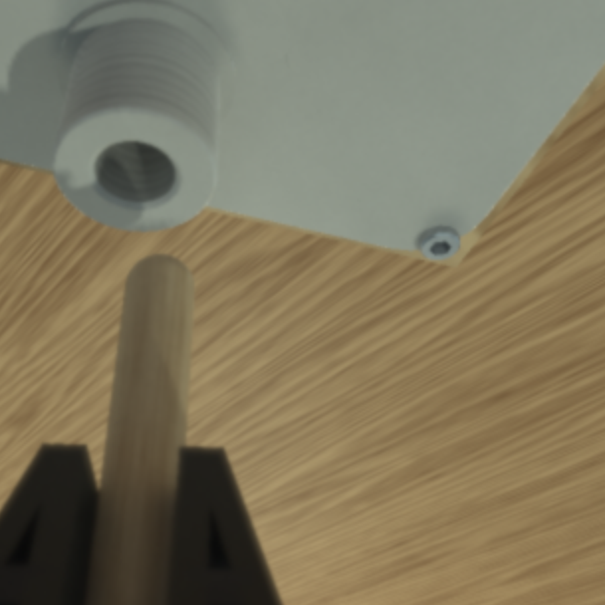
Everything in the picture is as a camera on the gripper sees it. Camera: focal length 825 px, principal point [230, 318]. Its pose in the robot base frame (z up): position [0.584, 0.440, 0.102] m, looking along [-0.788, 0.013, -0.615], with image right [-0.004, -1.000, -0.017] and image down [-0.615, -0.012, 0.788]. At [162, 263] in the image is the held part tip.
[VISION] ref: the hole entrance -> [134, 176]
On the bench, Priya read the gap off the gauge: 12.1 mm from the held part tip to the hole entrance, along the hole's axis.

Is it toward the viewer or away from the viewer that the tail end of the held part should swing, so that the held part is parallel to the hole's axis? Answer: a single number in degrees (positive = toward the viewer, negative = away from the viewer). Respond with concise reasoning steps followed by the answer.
Tip at [162, 263]
30 mm back along its center line: [140, 498]
If it were straight, that would be at [140, 498]
The difference has a component of 0.0 px toward the viewer
At about 4.63 px/mm, that's 0.0 / 4.63 = 0.0 mm
Its tail end leans asin(0.0 / 30) = 0° that way
So: 0
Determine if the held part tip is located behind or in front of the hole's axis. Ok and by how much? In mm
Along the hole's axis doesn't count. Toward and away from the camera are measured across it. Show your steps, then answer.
Tip at [162, 263], hole at [134, 176]
Gap along the axis ≈ 12.1 mm
Pushed straight in, it lands at [168, 191]
Its miss has a component of 10.9 px away from the viewer
Scale that way ≈ 5.87 px/mm
Offset = 10.9 / 5.87 = 1.9 mm
So: Behind, 1.9 mm
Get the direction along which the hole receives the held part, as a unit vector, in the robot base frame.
[0.00, 0.00, -1.00]
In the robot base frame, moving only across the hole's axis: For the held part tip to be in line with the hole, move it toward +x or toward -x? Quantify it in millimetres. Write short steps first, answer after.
Move to the right ≈ -4.5 mm, along [-0.16, -0.99, 0.00]
Move away from the viewer ≈ -1.9 mm, along [-0.99, 0.16, 0.00]
x: -4.5 × -0.16 + -1.9 × -0.99 = 2.6 mm
So: +x, 2.6 mm
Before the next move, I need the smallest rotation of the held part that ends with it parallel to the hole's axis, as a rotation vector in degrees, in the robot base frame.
[0, 0, 0]
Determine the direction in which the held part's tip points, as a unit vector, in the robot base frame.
[0.00, 0.00, -1.00]
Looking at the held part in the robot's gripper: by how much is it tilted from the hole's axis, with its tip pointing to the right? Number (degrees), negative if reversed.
0
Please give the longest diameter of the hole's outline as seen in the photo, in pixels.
83 px
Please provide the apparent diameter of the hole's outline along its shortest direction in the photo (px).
60 px
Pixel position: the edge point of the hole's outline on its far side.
[132, 205]
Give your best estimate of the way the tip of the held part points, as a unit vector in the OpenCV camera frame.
[0.02, -0.79, 0.62]
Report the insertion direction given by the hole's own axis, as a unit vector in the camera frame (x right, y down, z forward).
[0.02, -0.79, 0.62]
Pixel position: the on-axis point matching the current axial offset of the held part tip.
[125, 248]
